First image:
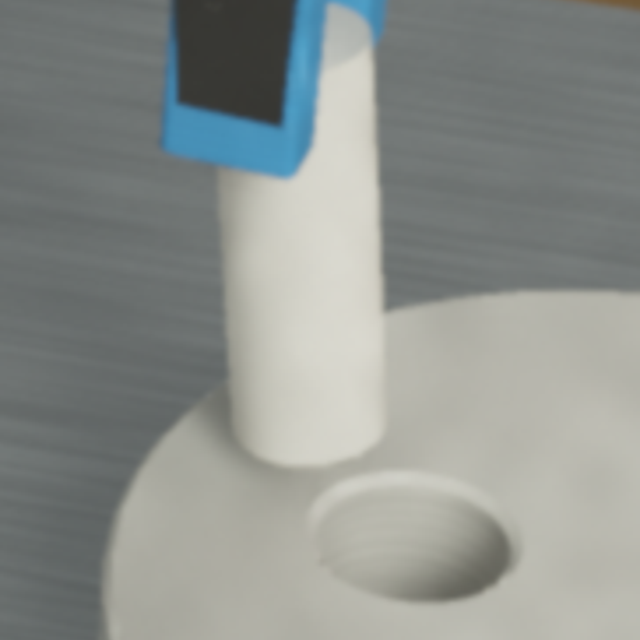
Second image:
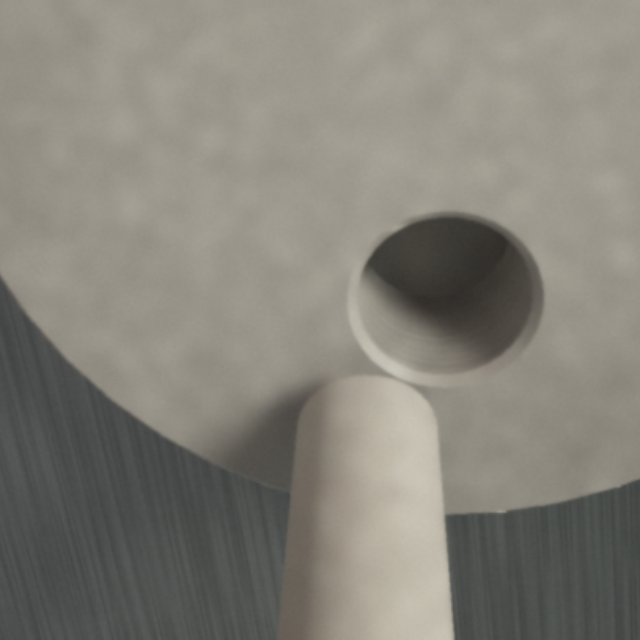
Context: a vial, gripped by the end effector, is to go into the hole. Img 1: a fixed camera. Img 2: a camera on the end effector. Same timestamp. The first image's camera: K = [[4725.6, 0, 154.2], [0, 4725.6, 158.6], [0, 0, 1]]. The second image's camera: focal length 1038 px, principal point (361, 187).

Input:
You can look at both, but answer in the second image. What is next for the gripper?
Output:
Swing the vial's tail end 7 degrees toward the camera, pivoting on its tip. Move the vial 9.2 mm right and 12.5 mm toward the camera. Then push it straight in.
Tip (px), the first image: (310, 431)
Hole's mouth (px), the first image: (414, 535)
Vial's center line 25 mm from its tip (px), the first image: (299, 208)
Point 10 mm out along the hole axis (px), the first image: (423, 450)
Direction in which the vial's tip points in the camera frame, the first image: [0.06, 0.87, 0.49]
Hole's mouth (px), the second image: (445, 302)
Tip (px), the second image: (367, 424)
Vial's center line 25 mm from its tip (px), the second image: (365, 620)
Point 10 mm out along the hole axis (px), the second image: (452, 350)
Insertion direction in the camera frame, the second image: [0.00, -0.36, 0.93]
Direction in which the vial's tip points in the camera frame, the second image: [0.01, -0.48, 0.88]
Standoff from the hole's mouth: 3.0 mm
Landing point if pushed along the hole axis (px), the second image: (367, 408)
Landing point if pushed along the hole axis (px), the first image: (307, 456)
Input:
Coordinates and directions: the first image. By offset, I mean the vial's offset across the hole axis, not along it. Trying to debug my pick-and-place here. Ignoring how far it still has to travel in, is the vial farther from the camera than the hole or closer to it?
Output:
Farther
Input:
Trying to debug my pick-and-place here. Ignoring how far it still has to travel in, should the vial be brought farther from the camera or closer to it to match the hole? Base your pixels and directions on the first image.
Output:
Closer
